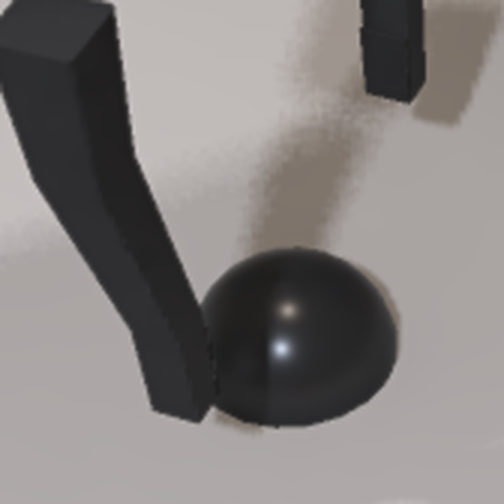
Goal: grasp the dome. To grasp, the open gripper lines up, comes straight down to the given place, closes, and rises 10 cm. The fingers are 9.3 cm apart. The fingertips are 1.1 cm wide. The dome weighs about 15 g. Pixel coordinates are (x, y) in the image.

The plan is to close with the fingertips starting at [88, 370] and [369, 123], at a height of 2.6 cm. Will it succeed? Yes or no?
No
